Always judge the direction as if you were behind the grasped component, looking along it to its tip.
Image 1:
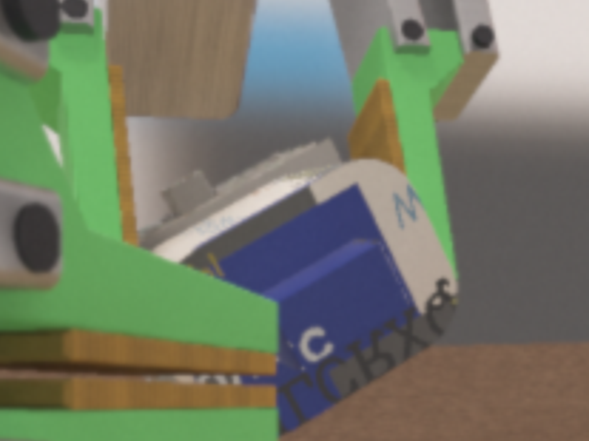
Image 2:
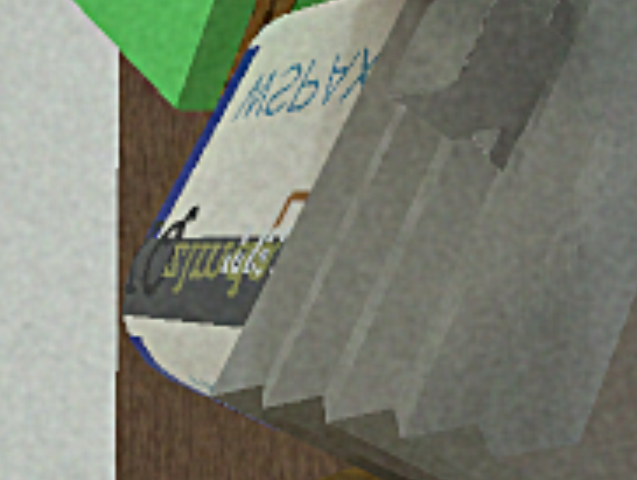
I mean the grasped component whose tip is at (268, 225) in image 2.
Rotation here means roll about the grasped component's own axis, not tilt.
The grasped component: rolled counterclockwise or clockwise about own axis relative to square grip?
clockwise
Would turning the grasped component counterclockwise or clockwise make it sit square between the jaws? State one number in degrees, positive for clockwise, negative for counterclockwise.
-28.6
